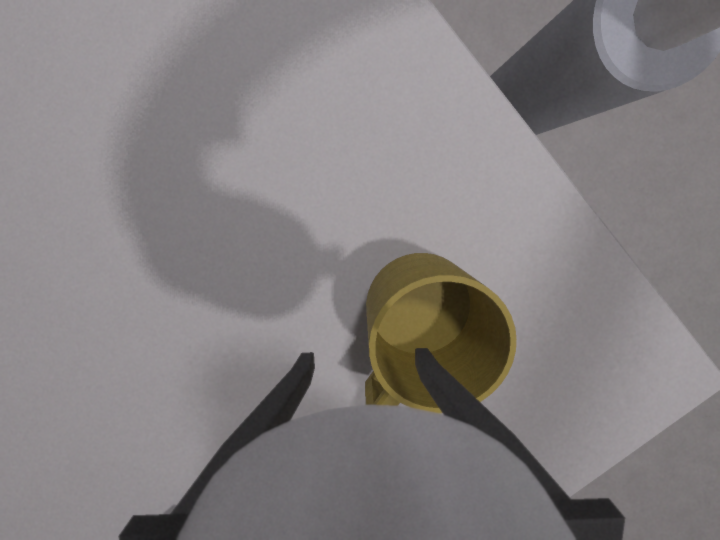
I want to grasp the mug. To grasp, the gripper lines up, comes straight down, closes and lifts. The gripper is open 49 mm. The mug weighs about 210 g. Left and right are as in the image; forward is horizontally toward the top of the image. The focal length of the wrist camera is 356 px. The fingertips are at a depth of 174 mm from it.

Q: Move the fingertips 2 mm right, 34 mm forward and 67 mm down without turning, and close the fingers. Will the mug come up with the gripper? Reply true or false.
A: false
